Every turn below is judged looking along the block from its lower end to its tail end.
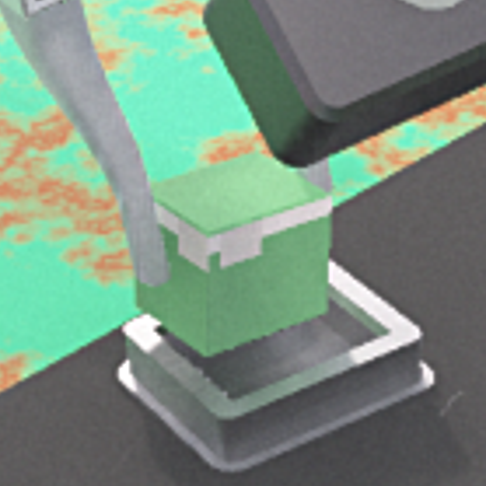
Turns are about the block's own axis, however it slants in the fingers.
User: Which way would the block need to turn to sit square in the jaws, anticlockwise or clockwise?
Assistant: Anticlockwise
